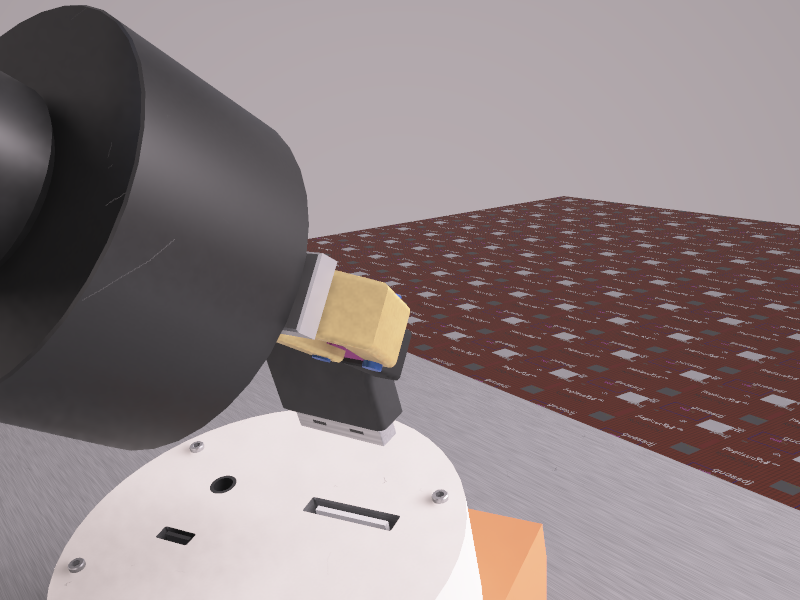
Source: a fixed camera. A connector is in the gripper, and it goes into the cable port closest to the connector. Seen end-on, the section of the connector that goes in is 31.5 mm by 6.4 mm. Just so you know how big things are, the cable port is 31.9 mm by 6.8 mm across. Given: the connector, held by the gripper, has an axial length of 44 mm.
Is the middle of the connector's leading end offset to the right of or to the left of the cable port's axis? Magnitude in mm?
right, 5.2 mm

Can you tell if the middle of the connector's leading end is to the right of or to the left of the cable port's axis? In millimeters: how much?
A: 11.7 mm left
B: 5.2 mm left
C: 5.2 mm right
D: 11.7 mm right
C

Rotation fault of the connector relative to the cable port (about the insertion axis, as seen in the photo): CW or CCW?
CW

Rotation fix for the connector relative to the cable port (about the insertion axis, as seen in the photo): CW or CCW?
CCW

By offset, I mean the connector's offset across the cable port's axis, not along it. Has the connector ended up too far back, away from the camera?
No

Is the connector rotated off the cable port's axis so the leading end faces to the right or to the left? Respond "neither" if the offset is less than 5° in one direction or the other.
neither

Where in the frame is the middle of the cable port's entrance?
[350, 513]

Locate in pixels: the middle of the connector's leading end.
[347, 429]

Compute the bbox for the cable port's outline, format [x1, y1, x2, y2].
[302, 496, 400, 531]

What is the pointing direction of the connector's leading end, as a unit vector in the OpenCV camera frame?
[0.22, 0.86, 0.46]

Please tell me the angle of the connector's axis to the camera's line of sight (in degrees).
56°

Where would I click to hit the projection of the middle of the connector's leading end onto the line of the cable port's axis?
[328, 429]

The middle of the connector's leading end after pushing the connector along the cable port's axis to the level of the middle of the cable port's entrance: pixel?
[368, 514]
